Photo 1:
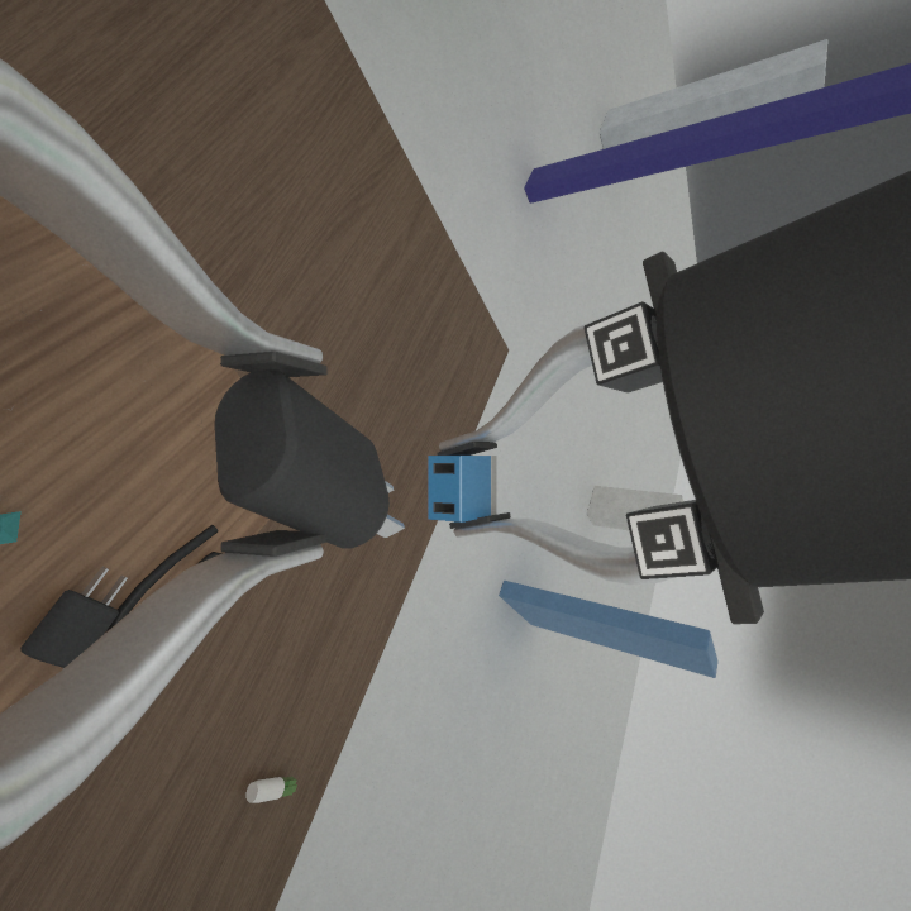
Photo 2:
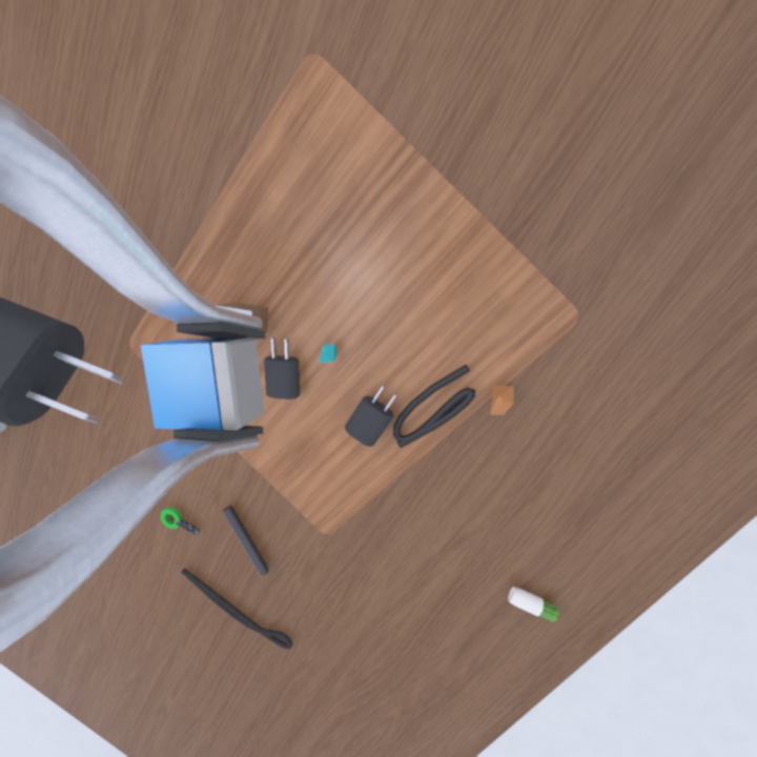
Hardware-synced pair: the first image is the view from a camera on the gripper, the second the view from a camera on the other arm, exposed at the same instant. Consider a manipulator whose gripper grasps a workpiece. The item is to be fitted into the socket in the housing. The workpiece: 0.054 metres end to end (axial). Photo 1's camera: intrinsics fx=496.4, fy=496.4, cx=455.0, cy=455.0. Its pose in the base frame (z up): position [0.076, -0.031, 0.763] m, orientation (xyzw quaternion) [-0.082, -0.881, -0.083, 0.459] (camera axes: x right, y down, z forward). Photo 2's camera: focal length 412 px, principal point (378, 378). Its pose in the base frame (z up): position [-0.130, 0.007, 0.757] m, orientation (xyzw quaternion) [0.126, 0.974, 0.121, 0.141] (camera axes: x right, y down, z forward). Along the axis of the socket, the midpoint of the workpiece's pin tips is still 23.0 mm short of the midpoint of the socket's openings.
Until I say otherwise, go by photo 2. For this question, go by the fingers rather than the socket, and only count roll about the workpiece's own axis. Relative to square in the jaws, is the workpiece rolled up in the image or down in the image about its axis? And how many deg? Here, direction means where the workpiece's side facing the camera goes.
30° up

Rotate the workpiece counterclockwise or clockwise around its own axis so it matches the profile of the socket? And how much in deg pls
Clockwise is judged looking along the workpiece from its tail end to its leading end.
32° clockwise

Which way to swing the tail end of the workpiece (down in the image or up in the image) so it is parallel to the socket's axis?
Down

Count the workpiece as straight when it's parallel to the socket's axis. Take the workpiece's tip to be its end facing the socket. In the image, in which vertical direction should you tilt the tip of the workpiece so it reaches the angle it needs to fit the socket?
Up

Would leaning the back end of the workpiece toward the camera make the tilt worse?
Yes

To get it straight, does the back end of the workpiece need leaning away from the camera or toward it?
Away from the camera

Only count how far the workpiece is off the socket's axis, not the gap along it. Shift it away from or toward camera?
Toward

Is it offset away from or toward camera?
Away
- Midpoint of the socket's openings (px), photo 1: (443, 488)
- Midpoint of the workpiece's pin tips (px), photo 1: (390, 511)
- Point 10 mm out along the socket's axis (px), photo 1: (425, 490)
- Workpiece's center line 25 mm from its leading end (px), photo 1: (336, 480)
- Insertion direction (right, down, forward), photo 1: [0.54, 0.00, 0.84]
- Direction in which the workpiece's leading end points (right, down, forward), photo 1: [0.41, 0.40, 0.82]
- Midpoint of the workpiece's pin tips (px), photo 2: (106, 399)
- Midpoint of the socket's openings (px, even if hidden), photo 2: (165, 382)
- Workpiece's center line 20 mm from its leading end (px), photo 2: (42, 373)
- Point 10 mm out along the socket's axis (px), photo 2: (133, 382)
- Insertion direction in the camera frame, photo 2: [0.97, -0.01, -0.23]
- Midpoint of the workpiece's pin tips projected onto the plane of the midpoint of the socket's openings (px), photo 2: (176, 399)
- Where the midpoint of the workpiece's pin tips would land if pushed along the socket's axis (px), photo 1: (436, 504)

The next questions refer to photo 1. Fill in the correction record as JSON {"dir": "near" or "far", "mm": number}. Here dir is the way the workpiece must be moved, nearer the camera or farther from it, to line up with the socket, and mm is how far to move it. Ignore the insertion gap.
{"dir": "near", "mm": 4}

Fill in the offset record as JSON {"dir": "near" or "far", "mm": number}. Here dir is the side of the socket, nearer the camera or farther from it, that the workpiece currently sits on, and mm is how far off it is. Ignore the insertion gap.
{"dir": "far", "mm": 4}
